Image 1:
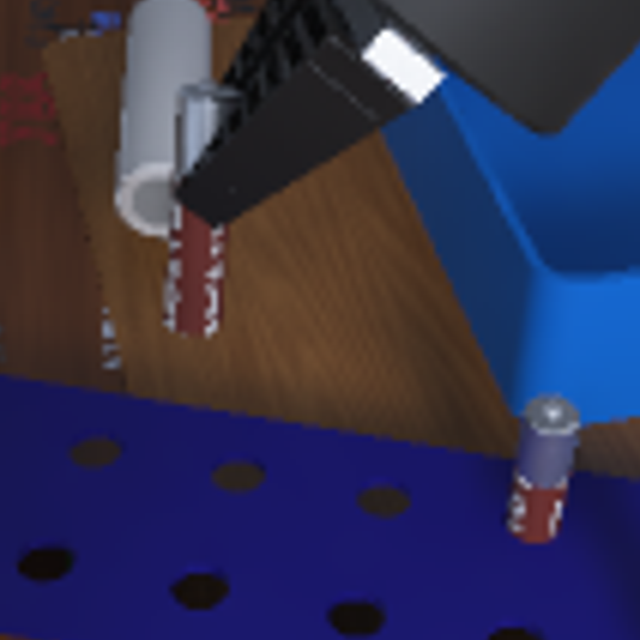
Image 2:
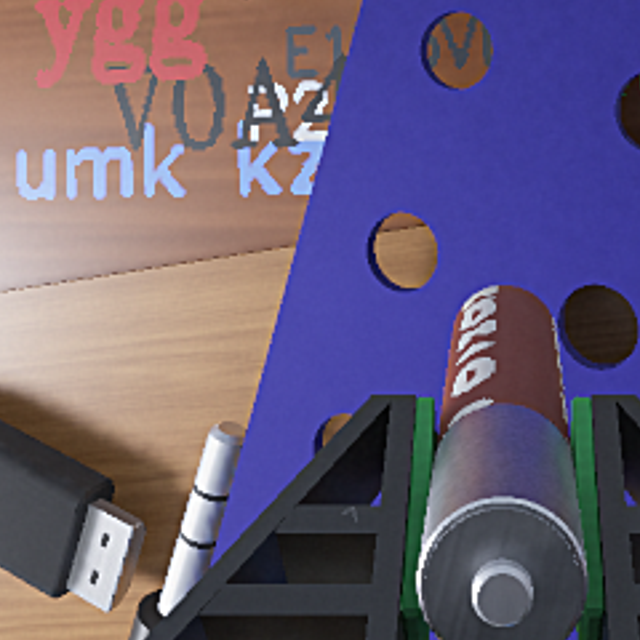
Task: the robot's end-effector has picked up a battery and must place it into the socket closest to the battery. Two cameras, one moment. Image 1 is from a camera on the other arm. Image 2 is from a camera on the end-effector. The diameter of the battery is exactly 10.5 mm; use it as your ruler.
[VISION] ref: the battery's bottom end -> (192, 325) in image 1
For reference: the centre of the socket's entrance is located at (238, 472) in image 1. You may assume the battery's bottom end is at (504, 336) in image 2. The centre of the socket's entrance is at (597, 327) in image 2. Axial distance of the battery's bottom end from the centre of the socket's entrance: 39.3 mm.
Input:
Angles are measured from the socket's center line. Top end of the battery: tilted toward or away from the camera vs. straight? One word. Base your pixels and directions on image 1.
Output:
away

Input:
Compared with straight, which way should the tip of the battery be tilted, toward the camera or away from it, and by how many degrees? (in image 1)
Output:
Away from the camera, 19°

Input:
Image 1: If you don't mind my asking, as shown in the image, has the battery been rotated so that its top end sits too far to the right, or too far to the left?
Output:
Its top end sits 5° too far to the right.

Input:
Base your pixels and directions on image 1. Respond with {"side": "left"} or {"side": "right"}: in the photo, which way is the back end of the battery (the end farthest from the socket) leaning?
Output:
{"side": "right"}
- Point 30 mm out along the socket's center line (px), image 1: (237, 362)
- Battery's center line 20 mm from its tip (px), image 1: (199, 222)
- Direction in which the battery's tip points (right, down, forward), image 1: [-0.11, 0.92, 0.37]
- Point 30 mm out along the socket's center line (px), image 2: (529, 393)
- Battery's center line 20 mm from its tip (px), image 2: (503, 420)
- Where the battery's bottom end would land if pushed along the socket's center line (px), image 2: (599, 264)
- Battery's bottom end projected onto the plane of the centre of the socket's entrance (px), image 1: (197, 472)
